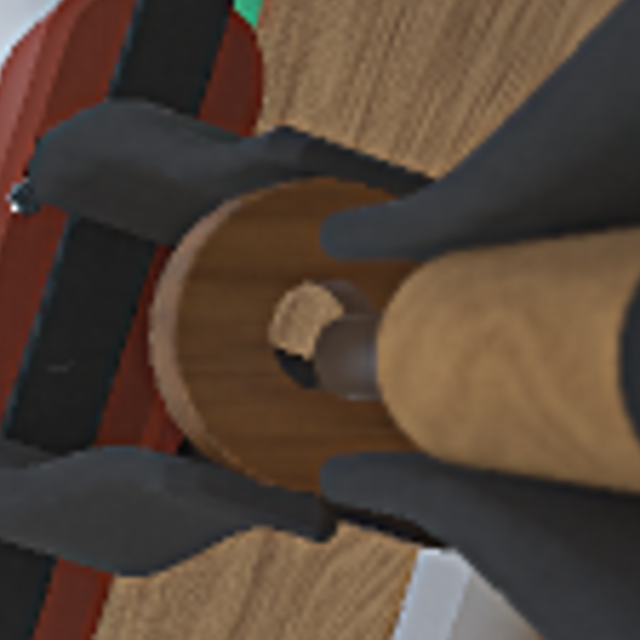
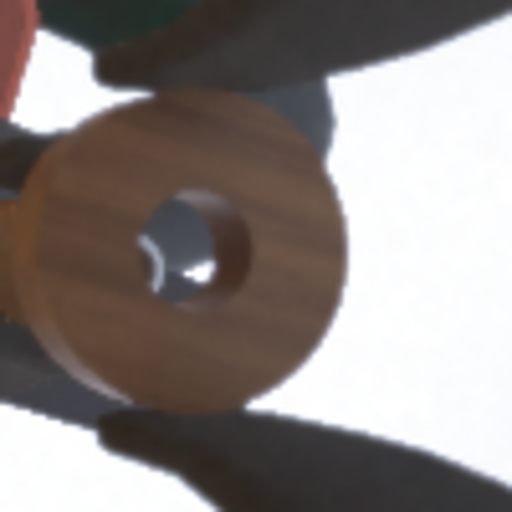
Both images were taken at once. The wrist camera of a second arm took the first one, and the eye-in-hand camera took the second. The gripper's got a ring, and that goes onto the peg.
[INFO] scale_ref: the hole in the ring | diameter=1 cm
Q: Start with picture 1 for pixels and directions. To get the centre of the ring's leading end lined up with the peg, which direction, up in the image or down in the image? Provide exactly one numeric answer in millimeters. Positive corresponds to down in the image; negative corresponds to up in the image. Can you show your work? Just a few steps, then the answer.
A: Leading end at [326, 335], peg at [348, 356]
Gap along the axis ≈ 6.4 mm
Pushed straight on, it lands at [352, 335]
Its miss has a component of 21.3 px up in the image
Scale that way ≈ 11.99 px/mm
Offset = 21.3 / 11.99 = 1.8 mm
=> 1.8

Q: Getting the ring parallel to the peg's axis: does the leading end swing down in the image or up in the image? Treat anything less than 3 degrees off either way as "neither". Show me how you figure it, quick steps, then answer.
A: Leading end at [326, 335]
10 mm back along its center line: [290, 336]
If it were straight, that would be at [290, 336]
The difference has a component of 0.0 px down in the image
At about 10.87 px/mm, that's 0.0 / 10.87 = 0.0 mm
Its tail end leans asin(0.0 / 10) = 0° that way
=> neither

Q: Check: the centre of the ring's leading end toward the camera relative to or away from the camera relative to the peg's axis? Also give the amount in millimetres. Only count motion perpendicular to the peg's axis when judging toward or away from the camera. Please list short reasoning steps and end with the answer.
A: Leading end at [326, 335], peg at [348, 356]
Gap along the axis ≈ 6.4 mm
Pushed straight on, it lands at [352, 335]
Its miss has a component of 3.8 px away from the camera
Scale that way ≈ 11.49 px/mm
Offset = 3.8 / 11.49 = 0.3 mm
=> Away, 0.3 mm
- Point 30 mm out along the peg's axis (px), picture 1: [243, 355]
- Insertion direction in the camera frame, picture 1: [0.15, 0.00, -0.99]
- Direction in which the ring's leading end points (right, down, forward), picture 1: [0.15, 0.00, -0.99]
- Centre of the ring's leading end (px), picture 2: [160, 250]
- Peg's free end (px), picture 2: [131, 269]
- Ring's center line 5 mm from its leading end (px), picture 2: [181, 250]
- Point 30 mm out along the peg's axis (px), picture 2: [274, 275]
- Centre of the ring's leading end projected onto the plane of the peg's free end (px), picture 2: [134, 250]
